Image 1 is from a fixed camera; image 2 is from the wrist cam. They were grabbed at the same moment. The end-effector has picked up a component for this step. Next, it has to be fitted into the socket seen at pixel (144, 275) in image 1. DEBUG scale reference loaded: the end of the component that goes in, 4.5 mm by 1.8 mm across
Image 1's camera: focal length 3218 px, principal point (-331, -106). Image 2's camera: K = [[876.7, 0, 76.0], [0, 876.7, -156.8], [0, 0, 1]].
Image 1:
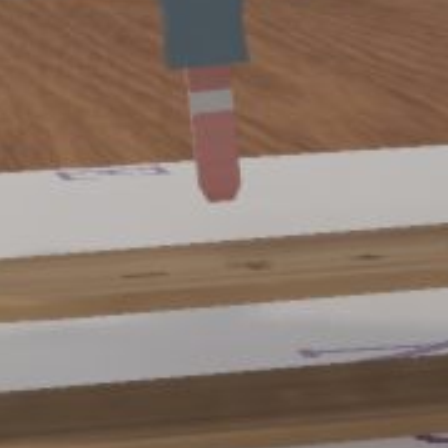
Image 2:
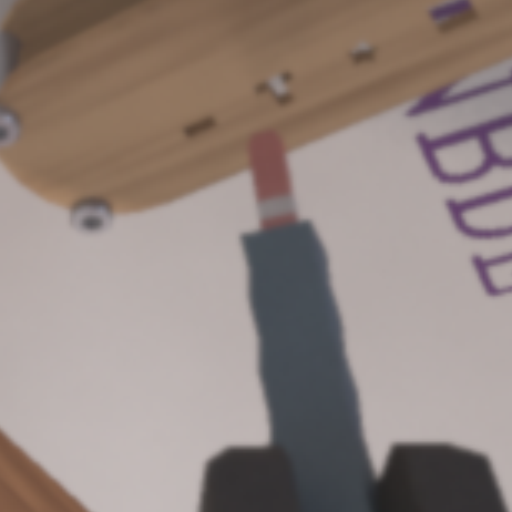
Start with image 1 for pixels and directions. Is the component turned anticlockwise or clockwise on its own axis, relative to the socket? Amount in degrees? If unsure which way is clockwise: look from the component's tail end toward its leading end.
Unclear from this view: probably between 35.0° clockwise and 7.0° clockwise. I'd look again from closer, or from another side.
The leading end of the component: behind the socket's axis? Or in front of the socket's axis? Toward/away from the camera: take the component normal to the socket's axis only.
behind
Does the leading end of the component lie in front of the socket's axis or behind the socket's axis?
behind
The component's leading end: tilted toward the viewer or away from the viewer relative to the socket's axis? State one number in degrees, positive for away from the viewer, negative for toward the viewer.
2.4
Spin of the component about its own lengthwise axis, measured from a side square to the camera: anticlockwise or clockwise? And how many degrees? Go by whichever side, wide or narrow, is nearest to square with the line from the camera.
Unclear from this view: somewhere between 9.0° clockwise and 20.0° anticlockwise. A closer look or another angle would help.
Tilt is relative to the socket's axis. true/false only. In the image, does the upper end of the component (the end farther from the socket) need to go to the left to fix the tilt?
false
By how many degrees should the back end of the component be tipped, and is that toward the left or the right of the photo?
2.6°, toward the right.
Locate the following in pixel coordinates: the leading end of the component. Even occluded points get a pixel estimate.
(221, 201)
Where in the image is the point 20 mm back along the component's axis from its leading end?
(202, 17)
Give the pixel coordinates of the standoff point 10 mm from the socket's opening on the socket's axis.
(138, 181)
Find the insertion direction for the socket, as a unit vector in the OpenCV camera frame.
[0.06, 1.00, 0.01]
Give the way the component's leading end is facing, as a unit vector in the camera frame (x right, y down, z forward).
[0.11, 0.99, 0.05]
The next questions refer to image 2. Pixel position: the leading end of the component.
(263, 134)
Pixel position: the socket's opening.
(200, 126)
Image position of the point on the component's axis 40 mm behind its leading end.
(330, 500)
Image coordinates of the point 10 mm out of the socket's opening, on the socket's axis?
(209, 187)
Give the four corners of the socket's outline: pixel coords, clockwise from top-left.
(181, 129), (211, 115), (218, 124), (189, 137)
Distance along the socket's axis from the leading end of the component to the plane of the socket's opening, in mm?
7.1 mm
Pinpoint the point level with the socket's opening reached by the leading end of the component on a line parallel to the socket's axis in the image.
(254, 92)
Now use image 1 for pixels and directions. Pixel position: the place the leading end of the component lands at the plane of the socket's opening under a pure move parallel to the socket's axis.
(225, 266)
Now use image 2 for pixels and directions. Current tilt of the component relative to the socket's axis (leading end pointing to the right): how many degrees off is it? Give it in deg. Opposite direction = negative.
2.3
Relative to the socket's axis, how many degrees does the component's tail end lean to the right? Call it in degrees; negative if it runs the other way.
-2.3
